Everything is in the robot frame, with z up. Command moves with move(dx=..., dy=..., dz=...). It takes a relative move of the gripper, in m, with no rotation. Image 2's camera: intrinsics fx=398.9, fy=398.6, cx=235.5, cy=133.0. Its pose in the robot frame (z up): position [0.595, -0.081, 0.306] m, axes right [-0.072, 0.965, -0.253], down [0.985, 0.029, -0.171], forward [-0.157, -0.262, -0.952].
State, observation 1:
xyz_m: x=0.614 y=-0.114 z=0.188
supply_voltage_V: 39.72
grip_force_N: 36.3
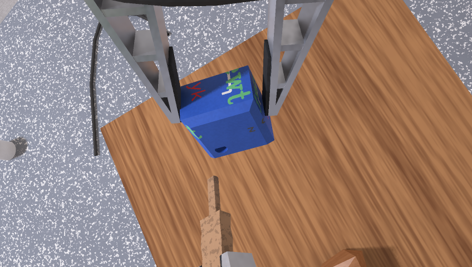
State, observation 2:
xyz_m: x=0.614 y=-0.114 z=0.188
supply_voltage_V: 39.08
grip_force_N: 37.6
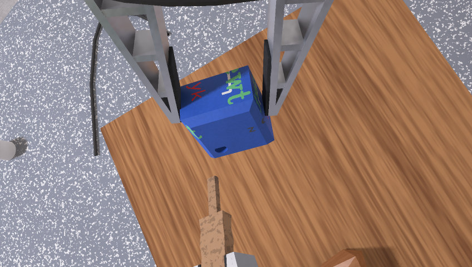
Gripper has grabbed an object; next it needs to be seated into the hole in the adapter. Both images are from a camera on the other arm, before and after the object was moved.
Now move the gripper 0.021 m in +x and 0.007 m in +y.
move(dx=0.021, dy=0.007, dz=0.000)
